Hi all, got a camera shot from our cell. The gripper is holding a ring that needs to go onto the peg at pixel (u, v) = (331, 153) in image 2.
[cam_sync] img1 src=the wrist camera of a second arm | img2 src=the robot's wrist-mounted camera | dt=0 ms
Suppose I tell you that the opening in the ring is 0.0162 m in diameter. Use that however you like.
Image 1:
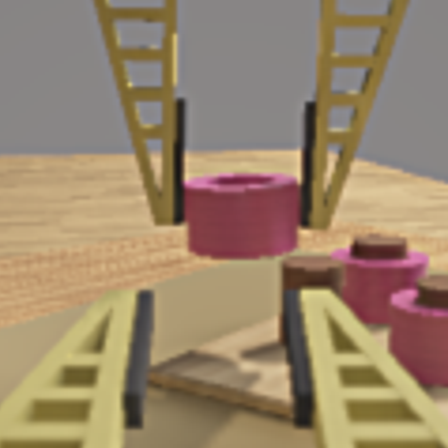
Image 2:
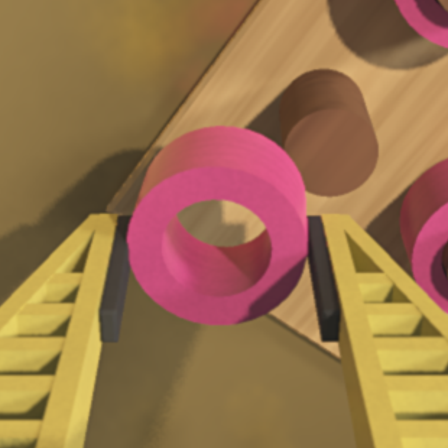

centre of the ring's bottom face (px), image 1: (242, 248)
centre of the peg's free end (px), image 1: (312, 261)
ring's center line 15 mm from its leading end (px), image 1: (240, 184)
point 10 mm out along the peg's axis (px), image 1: (314, 220)
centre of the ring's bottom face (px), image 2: (223, 202)
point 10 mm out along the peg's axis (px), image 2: (336, 179)
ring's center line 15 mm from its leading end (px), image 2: (217, 246)
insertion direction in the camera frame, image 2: [0.02, -0.48, 0.88]
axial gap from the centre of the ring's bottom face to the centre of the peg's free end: 4.6 mm
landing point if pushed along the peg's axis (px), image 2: (224, 190)
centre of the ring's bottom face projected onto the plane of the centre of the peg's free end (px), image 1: (242, 267)
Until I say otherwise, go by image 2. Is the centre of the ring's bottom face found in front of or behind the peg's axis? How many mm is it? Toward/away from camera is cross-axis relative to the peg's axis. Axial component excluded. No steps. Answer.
behind, 4.9 mm
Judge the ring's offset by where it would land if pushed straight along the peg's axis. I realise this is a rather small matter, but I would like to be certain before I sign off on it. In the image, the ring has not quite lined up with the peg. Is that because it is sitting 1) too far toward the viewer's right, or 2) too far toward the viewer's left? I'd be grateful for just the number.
2
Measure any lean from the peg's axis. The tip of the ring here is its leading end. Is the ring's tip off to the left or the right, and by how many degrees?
The right, 3°
